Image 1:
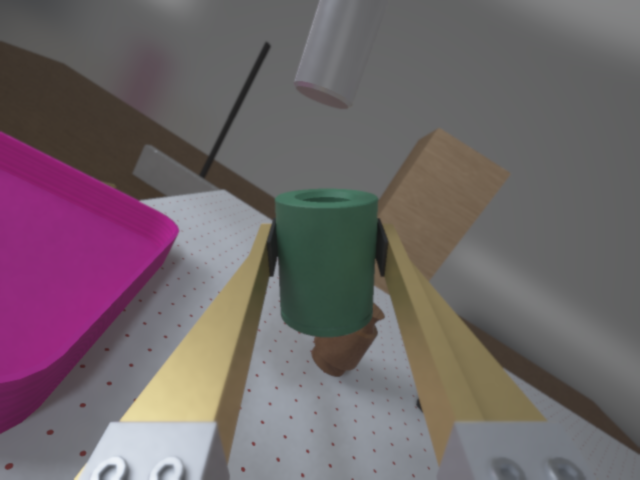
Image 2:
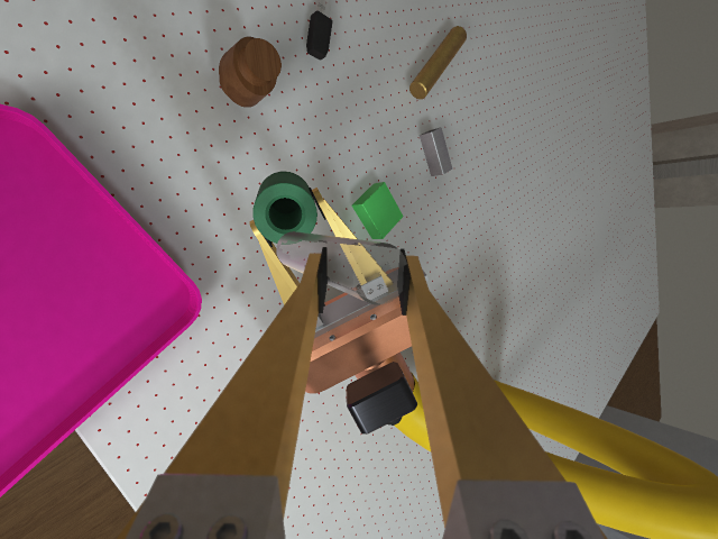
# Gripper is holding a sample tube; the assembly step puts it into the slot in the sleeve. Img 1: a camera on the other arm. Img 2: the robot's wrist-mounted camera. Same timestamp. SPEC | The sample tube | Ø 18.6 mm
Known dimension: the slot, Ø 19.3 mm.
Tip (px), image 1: [322, 98]
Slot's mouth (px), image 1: [326, 196]
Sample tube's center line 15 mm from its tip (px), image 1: [339, 46]
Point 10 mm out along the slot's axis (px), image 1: [326, 168]
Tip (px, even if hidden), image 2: [293, 249]
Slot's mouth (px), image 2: [285, 215]
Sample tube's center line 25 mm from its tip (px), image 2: [308, 253]
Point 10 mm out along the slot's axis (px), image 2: [285, 219]
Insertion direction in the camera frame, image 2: [-0.19, -0.38, 0.91]
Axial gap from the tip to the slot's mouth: 31.7 mm
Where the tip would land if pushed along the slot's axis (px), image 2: [292, 231]
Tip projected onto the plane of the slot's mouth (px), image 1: [322, 201]
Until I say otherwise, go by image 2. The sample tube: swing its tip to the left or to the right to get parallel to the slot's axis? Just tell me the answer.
Right
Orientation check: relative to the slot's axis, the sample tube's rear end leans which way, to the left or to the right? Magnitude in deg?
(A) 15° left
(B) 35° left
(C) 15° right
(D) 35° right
C
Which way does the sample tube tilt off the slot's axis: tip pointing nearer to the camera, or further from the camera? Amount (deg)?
Further, 14°
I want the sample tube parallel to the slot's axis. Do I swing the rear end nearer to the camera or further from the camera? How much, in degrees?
Further, 14°
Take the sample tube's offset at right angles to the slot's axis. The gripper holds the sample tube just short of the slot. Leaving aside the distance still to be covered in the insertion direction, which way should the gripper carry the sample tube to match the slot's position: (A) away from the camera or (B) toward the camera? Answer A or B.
B
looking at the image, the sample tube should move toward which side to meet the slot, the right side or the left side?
the left side
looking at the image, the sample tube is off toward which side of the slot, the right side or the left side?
the right side
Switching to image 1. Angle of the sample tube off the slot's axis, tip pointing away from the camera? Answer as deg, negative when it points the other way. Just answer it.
-6
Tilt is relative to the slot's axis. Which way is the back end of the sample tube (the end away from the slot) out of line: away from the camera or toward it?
Away from the camera
